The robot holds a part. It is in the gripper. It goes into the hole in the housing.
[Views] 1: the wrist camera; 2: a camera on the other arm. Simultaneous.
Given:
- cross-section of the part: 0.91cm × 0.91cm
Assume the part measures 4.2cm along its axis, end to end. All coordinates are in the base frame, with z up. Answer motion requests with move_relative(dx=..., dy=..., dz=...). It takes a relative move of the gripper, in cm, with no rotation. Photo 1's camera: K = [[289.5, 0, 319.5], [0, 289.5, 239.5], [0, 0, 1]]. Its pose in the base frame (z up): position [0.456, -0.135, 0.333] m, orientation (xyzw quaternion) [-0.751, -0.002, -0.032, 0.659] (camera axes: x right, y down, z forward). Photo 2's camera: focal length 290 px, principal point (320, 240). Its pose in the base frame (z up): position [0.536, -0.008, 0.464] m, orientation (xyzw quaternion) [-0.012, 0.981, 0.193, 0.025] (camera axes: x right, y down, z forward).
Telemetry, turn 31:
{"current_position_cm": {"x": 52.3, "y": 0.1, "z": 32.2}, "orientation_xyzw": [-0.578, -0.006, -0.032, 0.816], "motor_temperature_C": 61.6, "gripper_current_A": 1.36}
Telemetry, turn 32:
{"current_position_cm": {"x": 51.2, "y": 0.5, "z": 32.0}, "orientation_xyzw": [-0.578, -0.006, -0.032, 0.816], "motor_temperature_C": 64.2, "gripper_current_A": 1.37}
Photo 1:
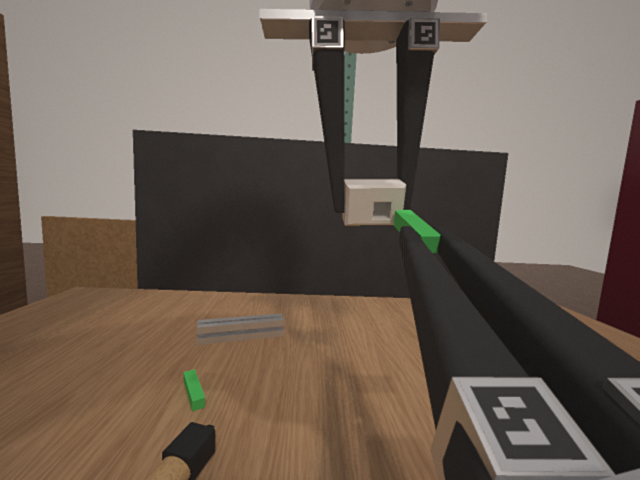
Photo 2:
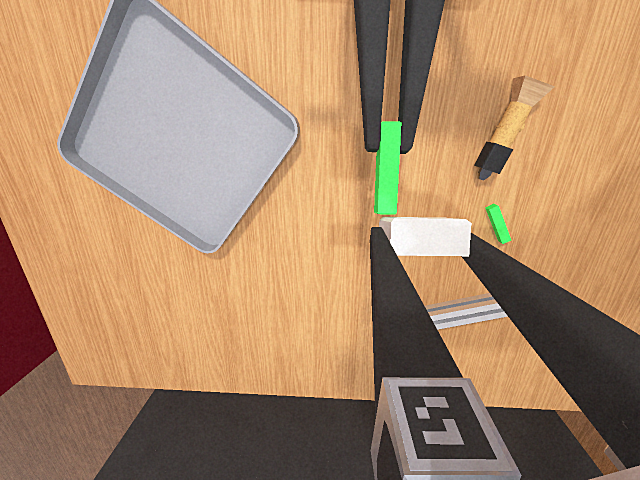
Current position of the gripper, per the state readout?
{"x": 51.2, "y": 0.5, "z": 32.0}
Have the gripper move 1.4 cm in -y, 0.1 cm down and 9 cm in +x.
move_relative(dx=9.0, dy=-1.4, dz=-0.1)
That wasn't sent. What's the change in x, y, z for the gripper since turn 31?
{"x": -1.1, "y": 0.4, "z": -0.2}
